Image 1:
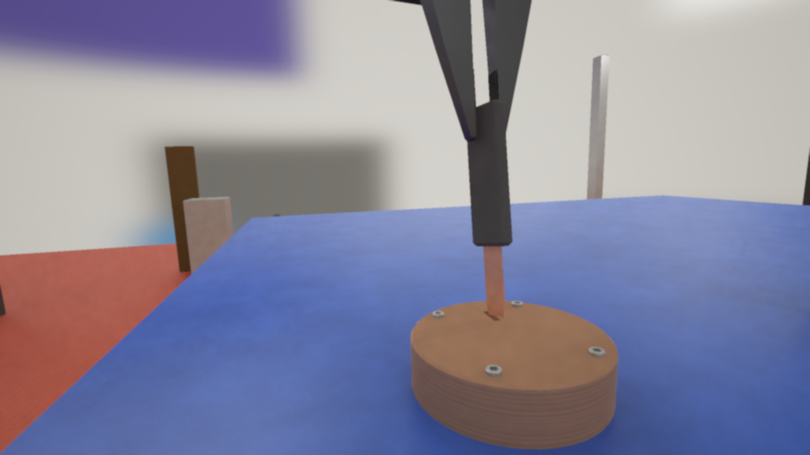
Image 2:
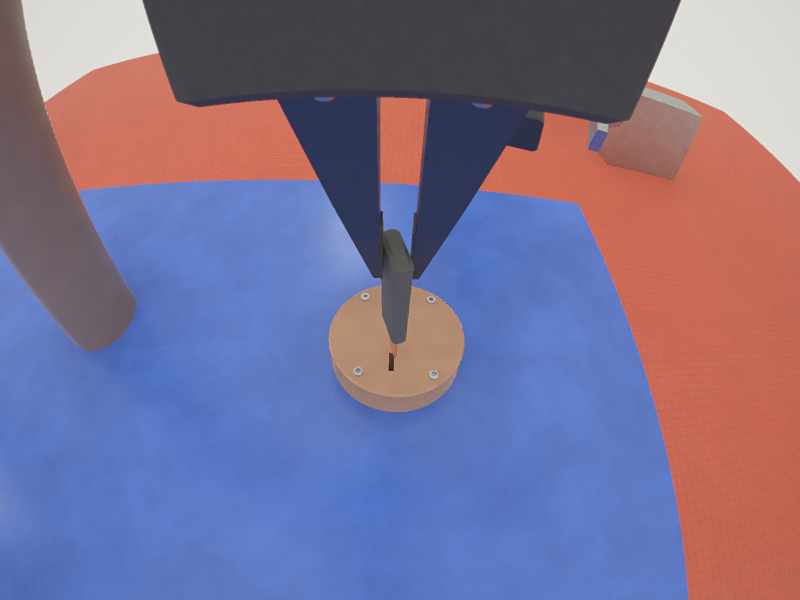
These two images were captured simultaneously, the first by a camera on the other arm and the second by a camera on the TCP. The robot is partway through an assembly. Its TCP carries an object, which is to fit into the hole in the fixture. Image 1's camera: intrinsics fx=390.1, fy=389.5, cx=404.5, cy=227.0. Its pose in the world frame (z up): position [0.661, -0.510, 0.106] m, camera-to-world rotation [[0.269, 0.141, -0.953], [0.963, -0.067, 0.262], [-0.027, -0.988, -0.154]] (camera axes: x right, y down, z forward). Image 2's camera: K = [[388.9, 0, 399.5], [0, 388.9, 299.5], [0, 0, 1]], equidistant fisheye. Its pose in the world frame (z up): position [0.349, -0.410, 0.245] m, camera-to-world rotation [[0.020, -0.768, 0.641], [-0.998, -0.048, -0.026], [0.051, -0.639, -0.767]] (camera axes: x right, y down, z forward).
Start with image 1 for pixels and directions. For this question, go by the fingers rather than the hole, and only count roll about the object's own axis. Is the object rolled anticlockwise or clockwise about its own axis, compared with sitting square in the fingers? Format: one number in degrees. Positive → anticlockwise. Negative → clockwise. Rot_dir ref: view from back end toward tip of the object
20
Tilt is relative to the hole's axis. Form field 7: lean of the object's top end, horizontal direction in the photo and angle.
Left, 4°
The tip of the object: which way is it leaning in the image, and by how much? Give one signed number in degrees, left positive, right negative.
-4°
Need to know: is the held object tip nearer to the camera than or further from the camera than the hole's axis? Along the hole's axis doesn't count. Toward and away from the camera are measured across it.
Nearer
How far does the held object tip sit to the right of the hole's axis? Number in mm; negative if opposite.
2.5
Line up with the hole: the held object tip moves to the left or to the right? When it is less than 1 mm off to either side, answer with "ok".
Left
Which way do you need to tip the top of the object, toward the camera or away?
toward
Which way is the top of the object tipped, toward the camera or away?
away
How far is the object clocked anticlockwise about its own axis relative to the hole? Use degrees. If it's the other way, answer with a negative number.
20
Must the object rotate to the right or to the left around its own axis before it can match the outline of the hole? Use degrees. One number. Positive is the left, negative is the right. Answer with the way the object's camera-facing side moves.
20
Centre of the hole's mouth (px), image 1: [491, 315]
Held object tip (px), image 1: [496, 316]
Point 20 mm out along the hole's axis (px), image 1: [491, 280]
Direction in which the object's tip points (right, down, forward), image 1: [0.06, 1.00, -0.01]
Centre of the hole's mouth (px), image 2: [391, 361]
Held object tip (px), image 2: [392, 351]
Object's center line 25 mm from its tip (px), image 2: [393, 335]
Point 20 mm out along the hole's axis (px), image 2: [392, 345]
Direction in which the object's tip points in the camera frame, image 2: [-0.03, 0.50, 0.87]
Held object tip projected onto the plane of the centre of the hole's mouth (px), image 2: [392, 353]
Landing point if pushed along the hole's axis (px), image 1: [496, 320]
